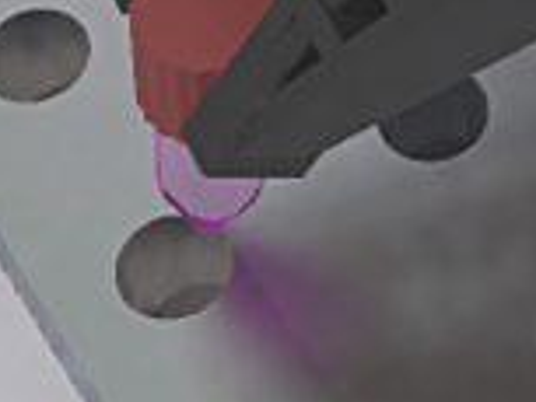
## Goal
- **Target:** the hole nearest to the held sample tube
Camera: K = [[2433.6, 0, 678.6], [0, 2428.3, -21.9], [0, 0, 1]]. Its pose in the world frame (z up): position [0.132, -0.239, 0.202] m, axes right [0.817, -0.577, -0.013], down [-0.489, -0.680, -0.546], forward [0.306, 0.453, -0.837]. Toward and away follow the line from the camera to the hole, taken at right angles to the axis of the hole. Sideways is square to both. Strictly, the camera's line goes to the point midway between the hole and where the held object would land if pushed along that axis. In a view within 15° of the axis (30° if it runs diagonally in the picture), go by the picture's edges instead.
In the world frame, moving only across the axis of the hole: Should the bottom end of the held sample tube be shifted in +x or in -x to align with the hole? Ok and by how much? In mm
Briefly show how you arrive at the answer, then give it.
Move right ≈ -5.3 mm, along [0.98, -0.18, 0.00]
Move away from the camera ≈ -1.8 mm, along [0.18, 0.98, 0.00]
x: -5.3 × 0.98 + -1.8 × 0.18 = -5.5 mm
=> -x, 5.5 mm
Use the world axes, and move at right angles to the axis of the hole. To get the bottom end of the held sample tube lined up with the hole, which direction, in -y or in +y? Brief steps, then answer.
Move right ≈ -5.3 mm, along [0.98, -0.18, 0.00]
Move away from the camera ≈ -1.8 mm, along [0.18, 0.98, 0.00]
y: -5.3 × -0.18 + -1.8 × 0.98 = -0.8 mm
=> -y
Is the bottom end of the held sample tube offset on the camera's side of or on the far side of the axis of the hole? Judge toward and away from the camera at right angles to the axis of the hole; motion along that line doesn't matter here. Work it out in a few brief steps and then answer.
Tip at (214, 223), hole at (174, 266)
Gap along the axis ≈ 1.9 mm
Pushed straight in, it lands at (217, 232)
Its miss has a component of 15.7 px away from the camera
Scale that way ≈ 8.54 px/mm
Offset = 15.7 / 8.54 = 1.8 mm
=> Far side
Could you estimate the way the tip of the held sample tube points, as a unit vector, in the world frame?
[-0.15, 0.02, -0.99]
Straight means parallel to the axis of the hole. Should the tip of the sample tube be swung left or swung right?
It should be swung right.
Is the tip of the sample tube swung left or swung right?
It's swung left.
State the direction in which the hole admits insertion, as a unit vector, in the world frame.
[0.00, 0.00, -1.00]
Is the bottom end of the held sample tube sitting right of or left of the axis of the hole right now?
Right
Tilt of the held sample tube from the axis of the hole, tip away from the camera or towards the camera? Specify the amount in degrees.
0°
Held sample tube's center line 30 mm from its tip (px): (206, 54)
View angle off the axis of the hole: 29°
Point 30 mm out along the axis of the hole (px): (112, 119)
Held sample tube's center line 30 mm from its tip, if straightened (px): (157, 72)
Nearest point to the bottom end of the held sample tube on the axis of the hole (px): (170, 258)
